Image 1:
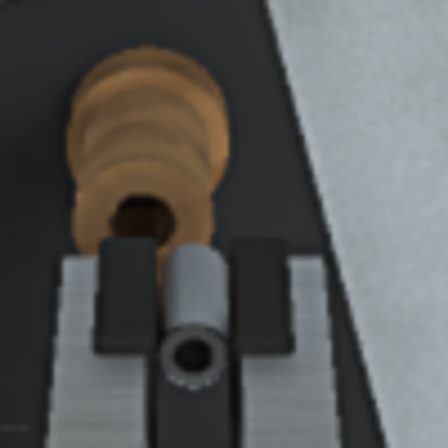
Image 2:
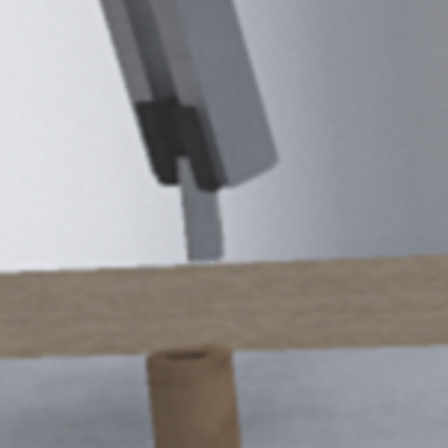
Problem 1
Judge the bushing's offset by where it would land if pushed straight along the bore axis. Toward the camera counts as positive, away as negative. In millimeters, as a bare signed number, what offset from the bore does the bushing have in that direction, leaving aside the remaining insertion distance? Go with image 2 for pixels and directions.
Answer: 3.2
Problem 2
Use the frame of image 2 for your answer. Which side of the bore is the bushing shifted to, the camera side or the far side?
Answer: The camera side, 3.2 mm.
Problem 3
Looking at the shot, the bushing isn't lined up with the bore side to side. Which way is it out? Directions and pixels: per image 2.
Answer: Right
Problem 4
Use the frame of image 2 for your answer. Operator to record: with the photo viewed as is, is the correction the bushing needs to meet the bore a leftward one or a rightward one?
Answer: Leftward
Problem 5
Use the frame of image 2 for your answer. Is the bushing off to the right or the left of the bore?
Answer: It's off to the right.
